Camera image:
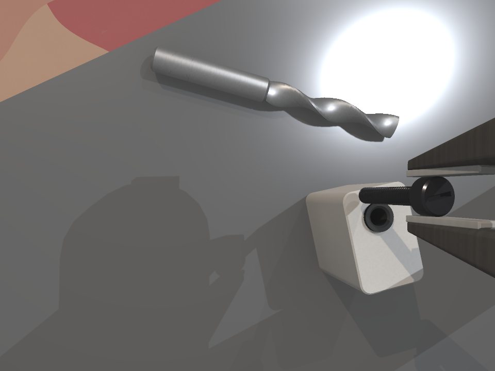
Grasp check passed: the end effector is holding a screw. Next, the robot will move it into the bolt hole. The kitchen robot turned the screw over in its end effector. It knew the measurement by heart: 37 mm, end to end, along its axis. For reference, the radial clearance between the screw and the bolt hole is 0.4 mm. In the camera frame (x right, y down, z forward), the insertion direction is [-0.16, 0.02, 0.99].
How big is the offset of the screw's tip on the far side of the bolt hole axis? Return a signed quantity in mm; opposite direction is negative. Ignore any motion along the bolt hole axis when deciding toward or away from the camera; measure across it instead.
-8
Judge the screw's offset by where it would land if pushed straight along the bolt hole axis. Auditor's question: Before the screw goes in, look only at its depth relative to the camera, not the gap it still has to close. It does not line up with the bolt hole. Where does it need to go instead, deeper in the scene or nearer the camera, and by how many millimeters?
Deeper in the scene, 8 mm
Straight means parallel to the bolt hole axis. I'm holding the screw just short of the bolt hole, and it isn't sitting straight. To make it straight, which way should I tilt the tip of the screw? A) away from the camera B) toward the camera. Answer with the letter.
A
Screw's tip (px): (365, 195)
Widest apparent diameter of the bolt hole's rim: 18 px
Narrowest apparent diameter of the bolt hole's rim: 17 px
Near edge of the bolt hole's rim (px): (371, 216)
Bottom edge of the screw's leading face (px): (364, 203)
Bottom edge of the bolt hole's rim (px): (379, 226)
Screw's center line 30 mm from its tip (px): (423, 196)
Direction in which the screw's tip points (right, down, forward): [-0.29, 0.01, 0.96]
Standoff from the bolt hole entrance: 3 mm
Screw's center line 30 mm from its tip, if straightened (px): (411, 195)
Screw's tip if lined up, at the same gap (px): (384, 217)
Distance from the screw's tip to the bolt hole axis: 11 mm
